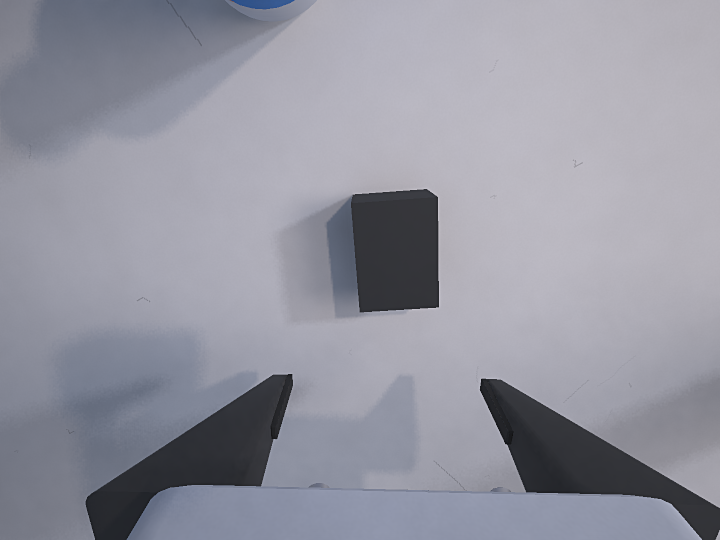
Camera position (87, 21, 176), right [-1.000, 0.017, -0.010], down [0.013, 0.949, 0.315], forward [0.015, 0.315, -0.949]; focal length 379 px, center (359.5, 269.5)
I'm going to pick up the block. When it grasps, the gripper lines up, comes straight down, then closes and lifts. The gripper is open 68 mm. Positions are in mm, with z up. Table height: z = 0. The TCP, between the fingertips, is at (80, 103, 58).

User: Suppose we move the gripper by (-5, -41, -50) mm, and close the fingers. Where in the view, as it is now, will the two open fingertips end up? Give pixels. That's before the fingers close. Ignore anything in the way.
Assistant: (317, 237) and (467, 240)

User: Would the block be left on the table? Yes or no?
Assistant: No

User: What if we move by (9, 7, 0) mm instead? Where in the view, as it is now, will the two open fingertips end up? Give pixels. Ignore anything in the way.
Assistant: (270, 395) and (454, 399)
